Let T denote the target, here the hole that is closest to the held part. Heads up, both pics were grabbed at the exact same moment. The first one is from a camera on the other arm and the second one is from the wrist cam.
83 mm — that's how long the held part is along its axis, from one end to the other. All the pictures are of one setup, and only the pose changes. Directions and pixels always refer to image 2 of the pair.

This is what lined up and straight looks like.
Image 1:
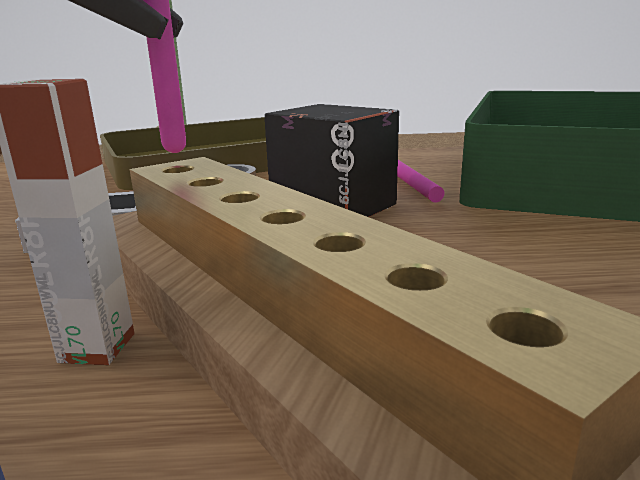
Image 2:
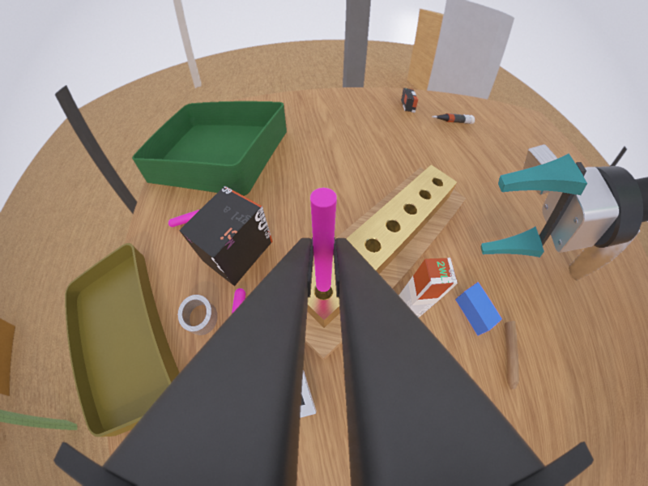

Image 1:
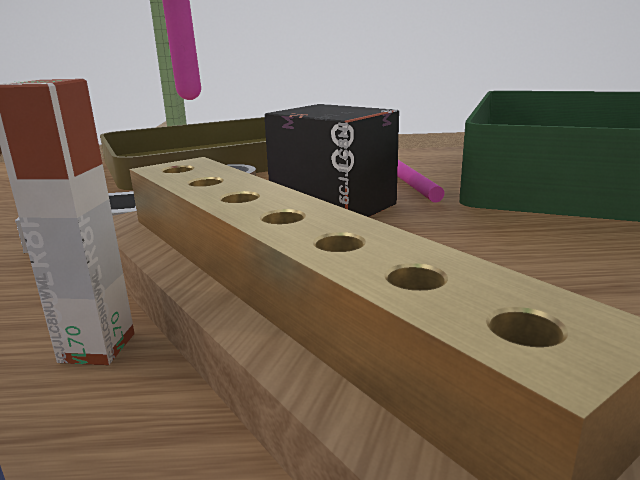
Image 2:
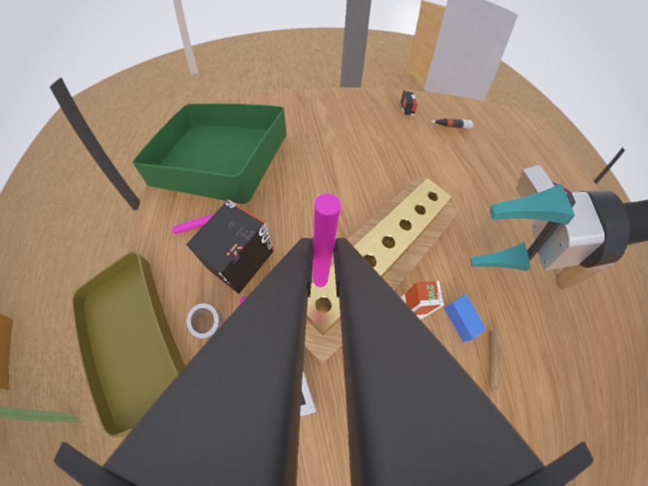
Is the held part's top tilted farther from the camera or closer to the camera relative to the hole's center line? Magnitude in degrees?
1 degree closer
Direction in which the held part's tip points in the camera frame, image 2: [-0.04, 0.47, 0.88]

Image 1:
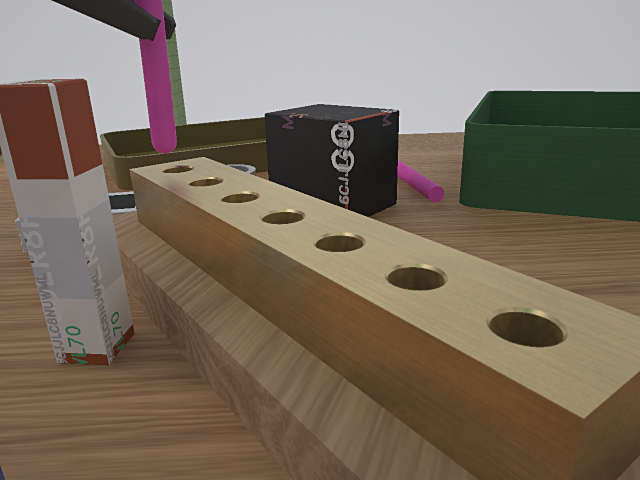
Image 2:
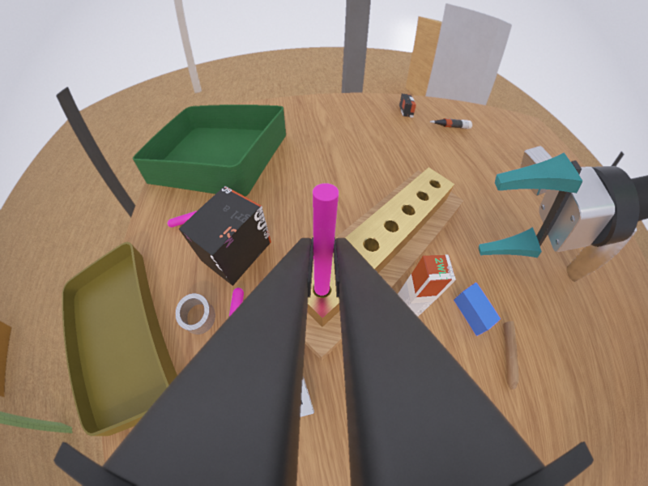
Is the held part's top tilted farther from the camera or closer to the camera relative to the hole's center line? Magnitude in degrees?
2 degrees farther
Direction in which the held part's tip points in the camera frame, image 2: [-0.02, 0.59, 0.81]

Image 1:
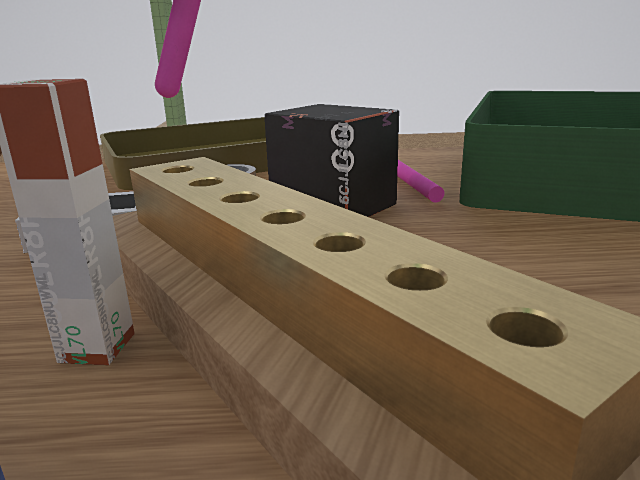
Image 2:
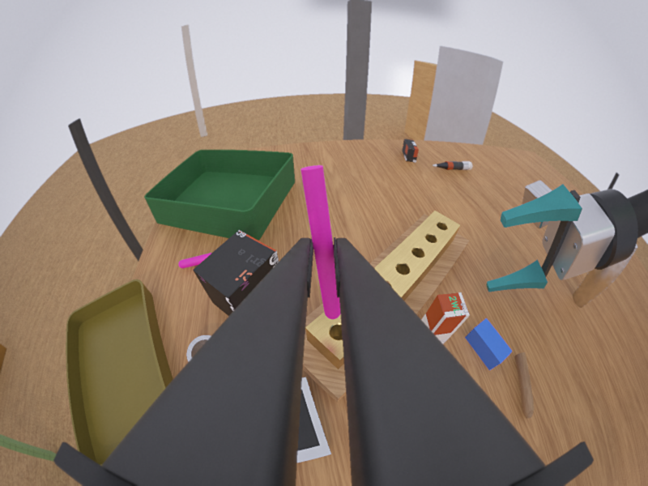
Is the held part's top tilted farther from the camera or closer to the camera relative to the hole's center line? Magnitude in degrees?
18 degrees farther
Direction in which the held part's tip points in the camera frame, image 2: [0.13, 0.89, 0.44]

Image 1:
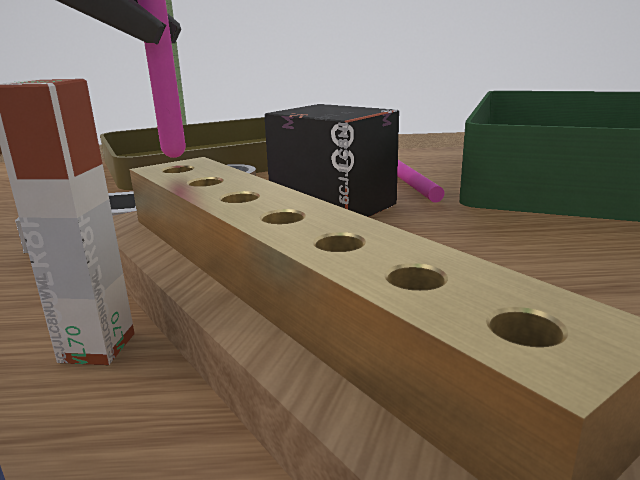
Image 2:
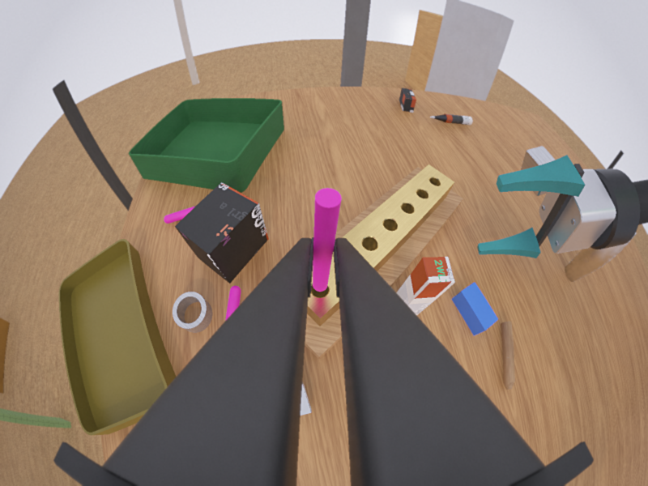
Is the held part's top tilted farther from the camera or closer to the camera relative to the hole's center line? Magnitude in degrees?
0 degrees
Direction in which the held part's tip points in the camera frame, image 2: [-0.05, 0.53, 0.85]
